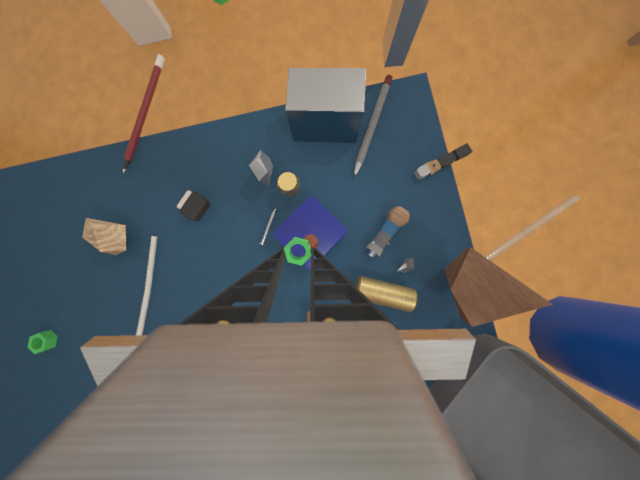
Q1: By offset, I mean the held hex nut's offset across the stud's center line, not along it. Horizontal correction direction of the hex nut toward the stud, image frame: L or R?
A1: R

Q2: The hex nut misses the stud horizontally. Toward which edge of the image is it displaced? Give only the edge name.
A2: left

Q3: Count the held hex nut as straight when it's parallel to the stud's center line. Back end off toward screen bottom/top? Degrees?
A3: Toward screen bottom, 14°

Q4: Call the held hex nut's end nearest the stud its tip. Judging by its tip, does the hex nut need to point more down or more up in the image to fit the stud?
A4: down

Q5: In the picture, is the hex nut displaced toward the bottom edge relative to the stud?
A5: Yes

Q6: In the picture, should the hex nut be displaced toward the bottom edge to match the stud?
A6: No

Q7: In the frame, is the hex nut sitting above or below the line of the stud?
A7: Below
